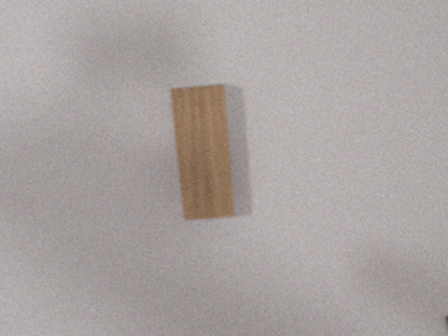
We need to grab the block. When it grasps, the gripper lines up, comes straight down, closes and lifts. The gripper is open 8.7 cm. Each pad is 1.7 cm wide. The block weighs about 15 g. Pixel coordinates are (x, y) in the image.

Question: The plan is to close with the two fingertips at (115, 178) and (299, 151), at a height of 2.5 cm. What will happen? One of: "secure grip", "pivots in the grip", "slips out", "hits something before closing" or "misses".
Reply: misses
